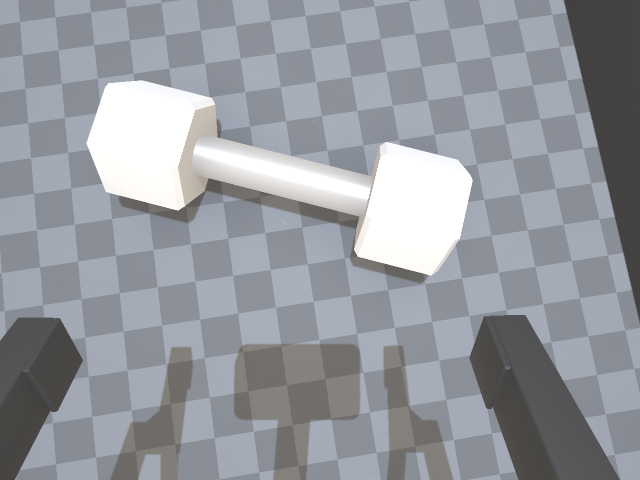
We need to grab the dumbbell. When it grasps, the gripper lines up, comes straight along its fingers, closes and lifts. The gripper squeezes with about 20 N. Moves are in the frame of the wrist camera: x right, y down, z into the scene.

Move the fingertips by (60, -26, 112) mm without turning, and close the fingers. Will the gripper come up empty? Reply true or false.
true

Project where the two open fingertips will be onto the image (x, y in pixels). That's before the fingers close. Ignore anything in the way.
(317, 236) and (513, 236)

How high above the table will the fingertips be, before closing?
57 mm
